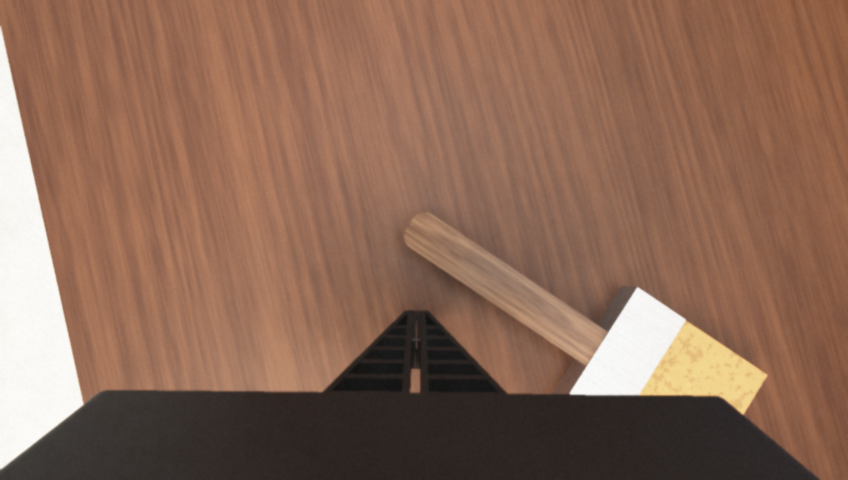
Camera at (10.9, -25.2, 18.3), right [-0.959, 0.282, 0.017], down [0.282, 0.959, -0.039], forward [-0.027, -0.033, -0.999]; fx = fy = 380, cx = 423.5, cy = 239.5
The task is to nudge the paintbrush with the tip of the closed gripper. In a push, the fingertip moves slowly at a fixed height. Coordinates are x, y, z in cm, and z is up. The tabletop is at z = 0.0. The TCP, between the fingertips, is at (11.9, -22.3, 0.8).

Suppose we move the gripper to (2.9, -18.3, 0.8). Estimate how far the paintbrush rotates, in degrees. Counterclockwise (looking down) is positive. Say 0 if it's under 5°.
-8
